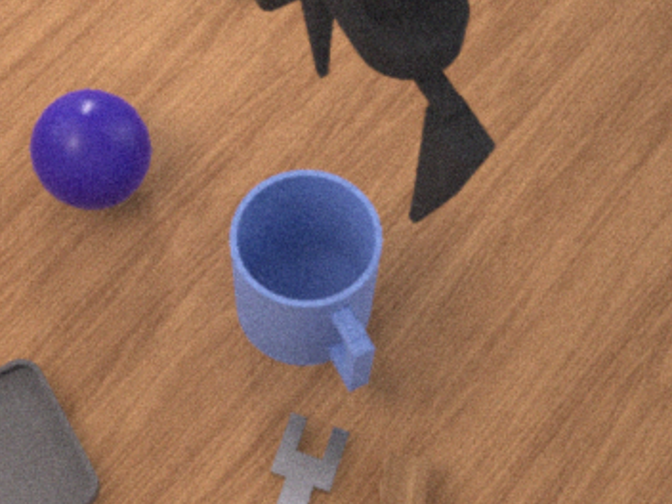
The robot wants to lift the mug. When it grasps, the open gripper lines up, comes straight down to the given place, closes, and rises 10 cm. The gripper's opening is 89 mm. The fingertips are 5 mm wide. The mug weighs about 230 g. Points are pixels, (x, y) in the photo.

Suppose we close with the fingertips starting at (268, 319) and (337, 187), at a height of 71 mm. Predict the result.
It's held firmly, and lifts cleanly.
